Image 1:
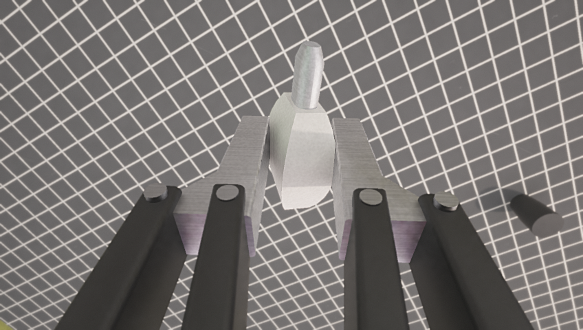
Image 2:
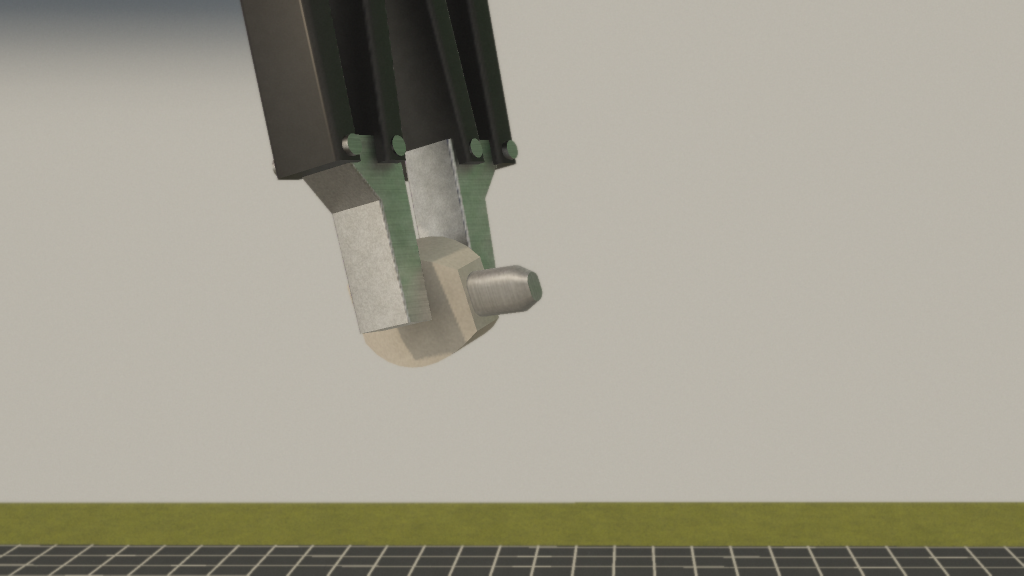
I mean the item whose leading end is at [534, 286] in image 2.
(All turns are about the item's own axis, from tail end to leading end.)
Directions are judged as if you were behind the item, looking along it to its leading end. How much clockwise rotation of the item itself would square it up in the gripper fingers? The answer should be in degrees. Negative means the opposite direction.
-16
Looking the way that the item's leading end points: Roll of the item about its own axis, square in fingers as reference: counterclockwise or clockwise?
Clockwise
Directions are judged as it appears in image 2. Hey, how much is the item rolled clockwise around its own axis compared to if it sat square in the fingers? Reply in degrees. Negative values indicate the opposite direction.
-16
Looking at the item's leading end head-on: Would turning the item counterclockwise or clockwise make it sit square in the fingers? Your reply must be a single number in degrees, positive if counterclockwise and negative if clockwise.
-16
